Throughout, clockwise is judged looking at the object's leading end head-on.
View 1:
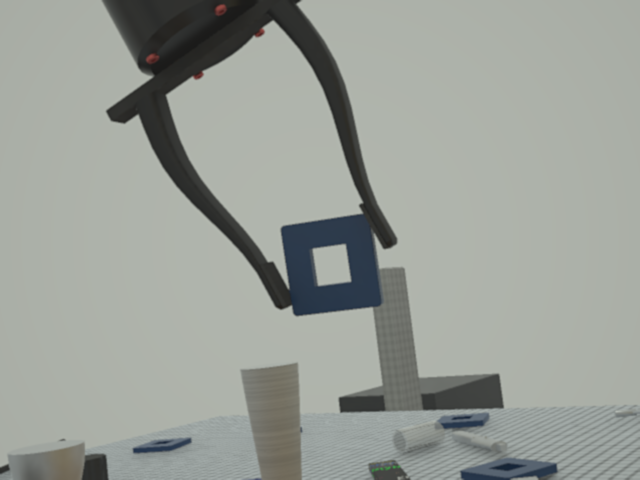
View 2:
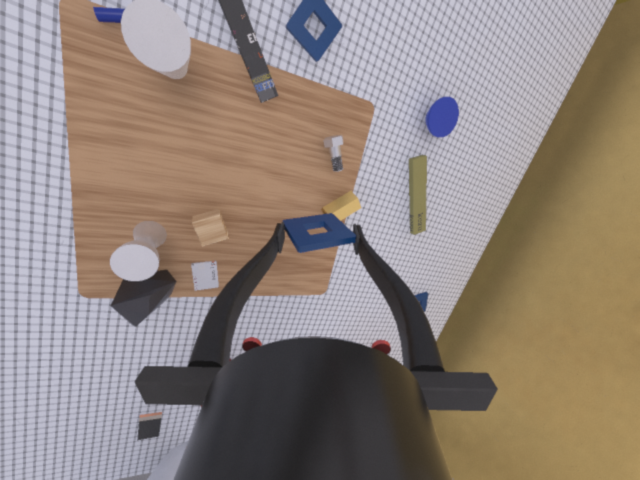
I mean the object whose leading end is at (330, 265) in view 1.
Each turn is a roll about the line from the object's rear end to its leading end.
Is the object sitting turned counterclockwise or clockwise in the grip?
Clockwise

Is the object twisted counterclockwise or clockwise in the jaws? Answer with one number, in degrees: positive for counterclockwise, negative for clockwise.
-22
